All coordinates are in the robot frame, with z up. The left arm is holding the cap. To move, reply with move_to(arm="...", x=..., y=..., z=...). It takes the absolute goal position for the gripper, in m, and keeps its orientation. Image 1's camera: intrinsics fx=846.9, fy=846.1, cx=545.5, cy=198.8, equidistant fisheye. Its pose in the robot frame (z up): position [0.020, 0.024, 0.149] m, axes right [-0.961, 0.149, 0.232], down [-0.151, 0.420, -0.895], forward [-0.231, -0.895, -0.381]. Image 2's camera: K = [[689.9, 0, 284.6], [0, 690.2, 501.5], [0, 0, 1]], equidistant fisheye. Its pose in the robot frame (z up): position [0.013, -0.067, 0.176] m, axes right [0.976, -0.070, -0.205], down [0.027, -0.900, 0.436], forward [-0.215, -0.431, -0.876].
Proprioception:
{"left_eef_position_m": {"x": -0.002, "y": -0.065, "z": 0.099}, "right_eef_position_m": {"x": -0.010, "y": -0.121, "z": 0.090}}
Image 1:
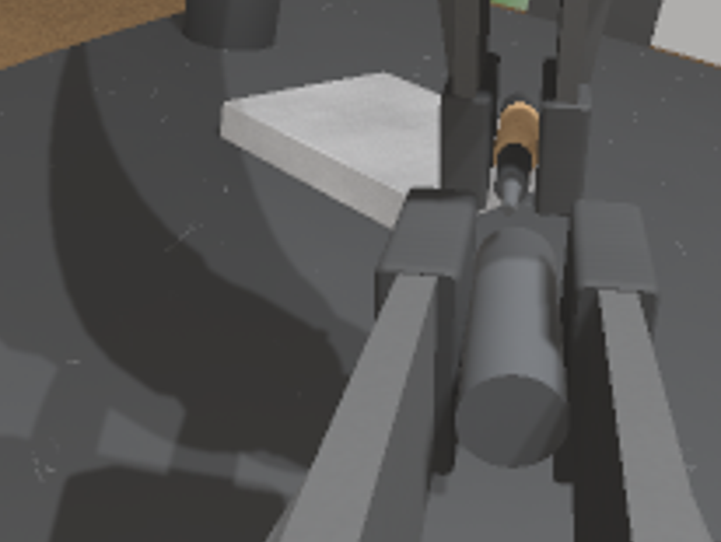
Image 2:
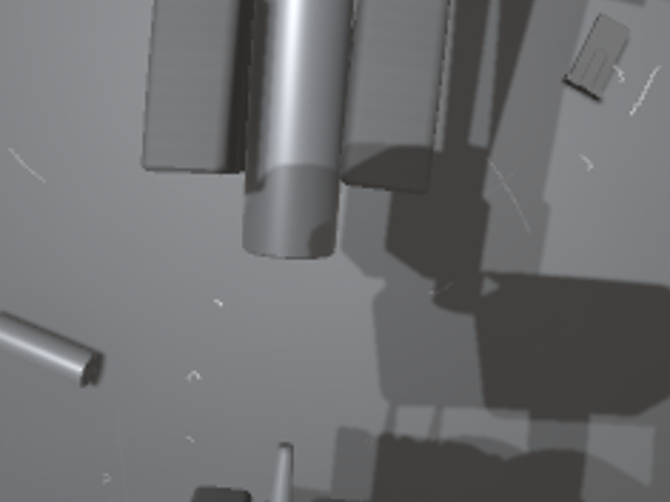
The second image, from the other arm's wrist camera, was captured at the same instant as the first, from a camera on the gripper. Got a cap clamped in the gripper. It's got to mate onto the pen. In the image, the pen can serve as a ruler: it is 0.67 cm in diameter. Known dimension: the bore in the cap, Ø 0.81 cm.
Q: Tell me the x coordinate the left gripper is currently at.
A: -0.002 m
